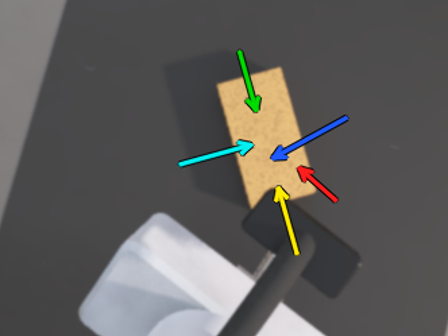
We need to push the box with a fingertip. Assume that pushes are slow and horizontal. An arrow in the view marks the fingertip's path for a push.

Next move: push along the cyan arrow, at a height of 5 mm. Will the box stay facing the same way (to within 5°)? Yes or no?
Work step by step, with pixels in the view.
The push goes from (180, 164) to (250, 145).
In the view, it goes mostly right.
The center of mass is at (265, 139).
The push's line passes through the center of mass.
Pushing right, through the center of mass, slides it with almost no turn.
Answer: Yes
